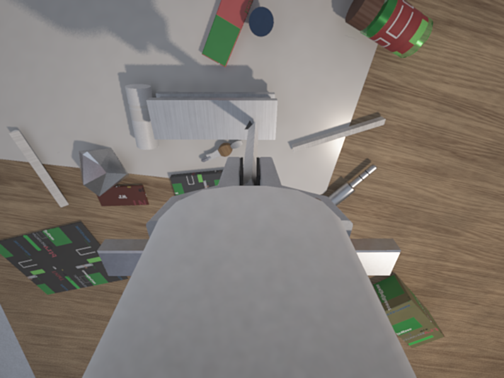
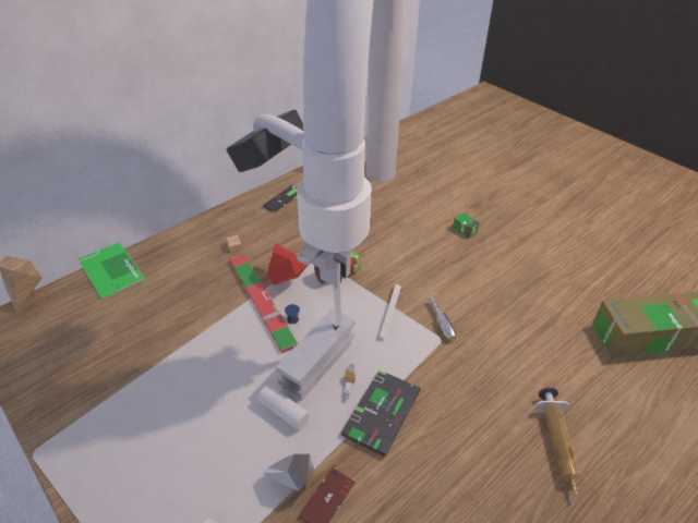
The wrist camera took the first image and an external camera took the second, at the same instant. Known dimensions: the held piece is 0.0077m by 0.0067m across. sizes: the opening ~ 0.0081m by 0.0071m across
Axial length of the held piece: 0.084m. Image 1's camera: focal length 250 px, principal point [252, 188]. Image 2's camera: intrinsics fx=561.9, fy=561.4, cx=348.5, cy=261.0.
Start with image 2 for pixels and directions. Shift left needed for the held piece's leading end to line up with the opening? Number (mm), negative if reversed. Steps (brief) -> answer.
Tip at [337, 323], opening at [335, 327]
Gap along the axis ≈ 2.3 mm
Pushed straight in, it lands at [337, 325]
Its miss has a component of 1.6 px right
Scale that way ≈ 0.96 px/mm
Offset = 1.6 / 0.96 = 1.7 mm
Answer: +1.7

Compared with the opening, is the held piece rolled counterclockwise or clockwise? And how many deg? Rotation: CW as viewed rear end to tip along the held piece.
clockwise, 13 degrees

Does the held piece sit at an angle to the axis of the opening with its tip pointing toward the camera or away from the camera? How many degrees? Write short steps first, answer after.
If it were straight, the held piece would be seen about 41° from end-on
It's seen about 39° from end-on
Its rear end leans 41 - 39 = 2° toward the camera, so its tip points away from the camera
Answer: away, 2 degrees

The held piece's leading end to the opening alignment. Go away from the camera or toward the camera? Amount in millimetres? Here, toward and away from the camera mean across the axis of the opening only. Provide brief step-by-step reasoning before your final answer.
Image 2: tip at [337, 323], opening at [335, 327]
Image 1: tip at [254, 127], opening at [249, 126]
Let g be the gap along the axis, d the offset away from image 2's camera, and s the offset to the right in image 2
s ≈ 1.7 mm
In image 2 it looks 3.5 mm out along the axis: 0.65 g + 0.76 d = 3.5
In image 1 it looks 0.5 mm out along the axis: 0.31 g - 0.56 d + 0.77 s = 0.5
Solving: g = 2.2 mm, d = 2.7 mm
Answer: toward, 2.7 mm
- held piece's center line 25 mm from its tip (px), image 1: [253, 139]
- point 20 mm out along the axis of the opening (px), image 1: [249, 135]
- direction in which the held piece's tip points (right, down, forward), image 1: [0.03, -0.54, 0.84]
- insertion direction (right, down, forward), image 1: [-0.01, -0.53, 0.84]
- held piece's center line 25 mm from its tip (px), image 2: [336, 308]
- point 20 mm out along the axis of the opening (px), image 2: [335, 314]
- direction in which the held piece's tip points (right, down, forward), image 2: [0.01, 0.71, 0.71]
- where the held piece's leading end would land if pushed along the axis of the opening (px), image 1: [254, 126]

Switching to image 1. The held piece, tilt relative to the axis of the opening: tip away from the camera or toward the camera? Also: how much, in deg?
0 degrees

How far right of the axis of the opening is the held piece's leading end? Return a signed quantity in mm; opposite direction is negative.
+3.1

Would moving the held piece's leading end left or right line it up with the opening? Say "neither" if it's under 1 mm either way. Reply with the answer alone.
left
